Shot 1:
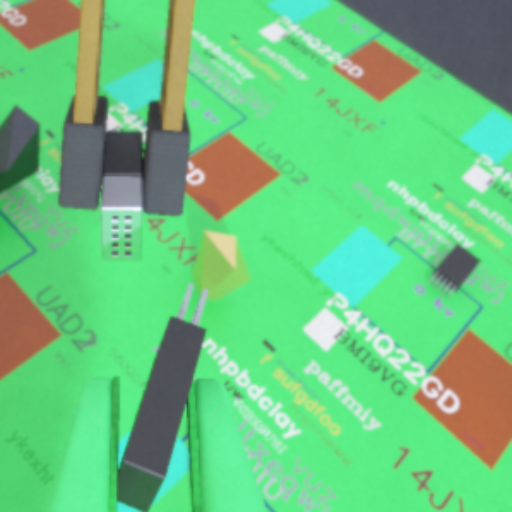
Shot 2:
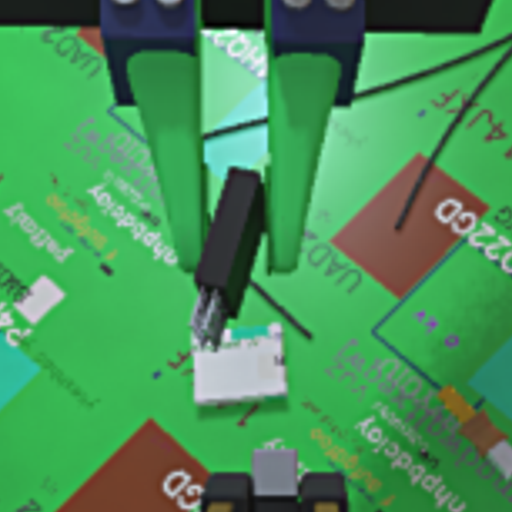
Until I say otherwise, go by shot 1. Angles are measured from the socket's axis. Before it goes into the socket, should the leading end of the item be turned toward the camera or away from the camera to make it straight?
away
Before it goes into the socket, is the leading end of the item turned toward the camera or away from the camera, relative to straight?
toward
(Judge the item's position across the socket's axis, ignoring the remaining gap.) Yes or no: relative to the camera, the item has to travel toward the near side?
No
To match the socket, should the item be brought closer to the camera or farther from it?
Farther
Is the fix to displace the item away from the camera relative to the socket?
Yes
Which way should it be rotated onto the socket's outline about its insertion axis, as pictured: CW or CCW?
CCW
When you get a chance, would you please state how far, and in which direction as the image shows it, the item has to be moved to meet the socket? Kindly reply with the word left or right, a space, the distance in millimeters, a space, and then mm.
left 12.7 mm
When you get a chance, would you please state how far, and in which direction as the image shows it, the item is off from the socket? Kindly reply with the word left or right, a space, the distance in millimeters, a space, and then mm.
right 12.7 mm
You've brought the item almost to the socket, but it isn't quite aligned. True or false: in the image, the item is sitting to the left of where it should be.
False
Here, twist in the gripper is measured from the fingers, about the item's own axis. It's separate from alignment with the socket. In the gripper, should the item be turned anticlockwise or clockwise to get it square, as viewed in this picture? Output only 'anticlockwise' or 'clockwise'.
anticlockwise
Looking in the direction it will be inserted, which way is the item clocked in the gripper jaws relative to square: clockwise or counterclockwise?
Clockwise
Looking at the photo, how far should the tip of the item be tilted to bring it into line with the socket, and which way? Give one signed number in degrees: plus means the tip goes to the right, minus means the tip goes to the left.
-17°
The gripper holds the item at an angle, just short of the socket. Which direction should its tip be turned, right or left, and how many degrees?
Left, 17 degrees
